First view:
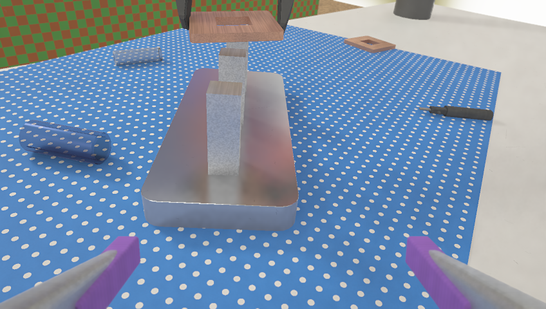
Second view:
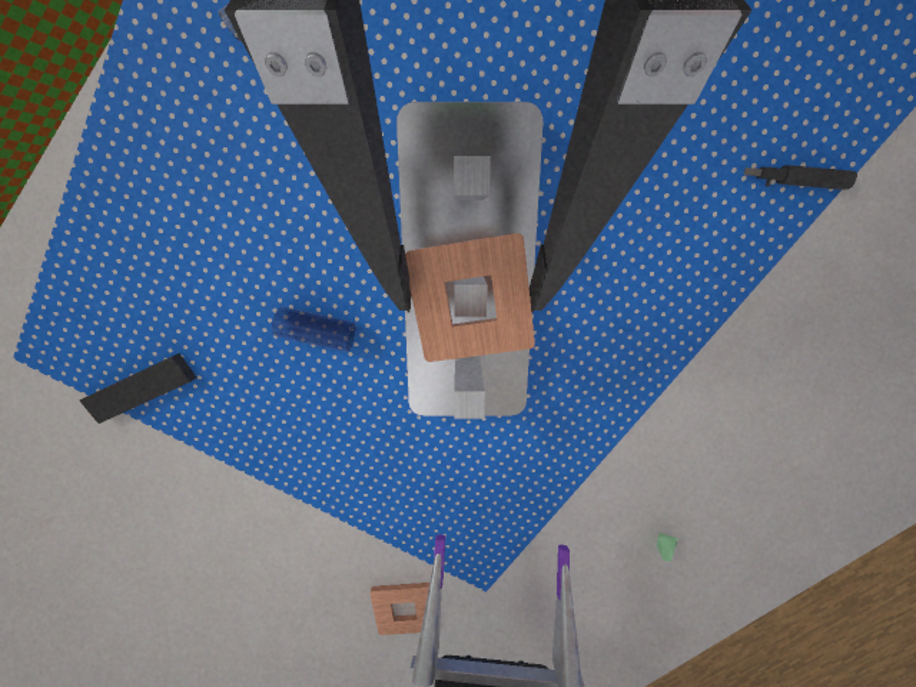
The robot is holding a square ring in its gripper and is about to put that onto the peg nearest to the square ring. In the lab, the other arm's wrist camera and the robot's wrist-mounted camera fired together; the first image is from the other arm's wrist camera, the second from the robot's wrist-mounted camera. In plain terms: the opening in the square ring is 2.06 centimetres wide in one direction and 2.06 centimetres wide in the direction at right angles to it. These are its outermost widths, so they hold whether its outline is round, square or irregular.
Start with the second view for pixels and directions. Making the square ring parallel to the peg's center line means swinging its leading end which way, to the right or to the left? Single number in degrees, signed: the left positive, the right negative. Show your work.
Leading end at (471, 299)
10 mm back along its center line: (470, 304)
If it were straight, that would be at (472, 303)
The difference has a component of 1.3 px to the left
At about 2.33 px/mm, that's 1.3 / 2.33 = 0.6 mm
Its back end leans asin(0.6 / 10) = 3° that way, so its leading end points to the right
Answer: 3
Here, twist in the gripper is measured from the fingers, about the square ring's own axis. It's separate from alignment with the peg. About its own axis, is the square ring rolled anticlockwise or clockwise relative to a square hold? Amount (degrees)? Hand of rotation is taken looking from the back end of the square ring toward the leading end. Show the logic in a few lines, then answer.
Across its leading end, its midline runs from (416, 307) to (528, 290)
Square in the fingers, that would run from (415, 298) to (528, 299)
So it's rolled about 9° anticlockwise
Answer: 9 deg anticlockwise
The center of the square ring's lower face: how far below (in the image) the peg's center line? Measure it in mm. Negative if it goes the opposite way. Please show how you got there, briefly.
Leading end at (471, 299), peg at (470, 301)
Gap along the axis ≈ 12.7 mm
Pushed straight on, it lands at (470, 294)
Its miss has a component of 7.1 px toward the top of the picture
Scale that way ≈ 2.03 px/mm
Offset = 7.1 / 2.03 = 3.5 mm
Answer: -3.5
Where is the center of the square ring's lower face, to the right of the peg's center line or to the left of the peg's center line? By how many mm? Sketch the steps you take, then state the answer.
Leading end at (471, 299), peg at (470, 301)
Gap along the axis ≈ 12.7 mm
Pushed straight on, it lands at (470, 294)
Its miss has a component of 0.1 px to the left
Scale that way ≈ 2.05 px/mm
Offset = 0.1 / 2.05 = 0.0 mm
Answer: 0.0 mm
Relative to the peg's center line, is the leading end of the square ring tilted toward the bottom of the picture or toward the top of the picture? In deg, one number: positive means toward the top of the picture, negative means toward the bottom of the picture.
1
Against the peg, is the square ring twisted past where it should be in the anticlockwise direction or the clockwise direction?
anticlockwise
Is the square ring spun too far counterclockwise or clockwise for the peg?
Counterclockwise
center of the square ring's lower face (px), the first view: (233, 29)
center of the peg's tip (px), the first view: (233, 52)
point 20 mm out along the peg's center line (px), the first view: (233, 18)
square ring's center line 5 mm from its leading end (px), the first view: (233, 20)
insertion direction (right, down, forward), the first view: [-0.08, 0.84, 0.54]
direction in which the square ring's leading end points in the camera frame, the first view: [-0.02, 0.83, 0.56]
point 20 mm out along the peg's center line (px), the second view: (471, 310)
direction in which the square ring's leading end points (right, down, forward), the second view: [0.05, -0.32, 0.95]
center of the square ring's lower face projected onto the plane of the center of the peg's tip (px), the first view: (233, 50)
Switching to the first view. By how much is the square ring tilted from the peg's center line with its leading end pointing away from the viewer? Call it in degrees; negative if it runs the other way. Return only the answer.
1
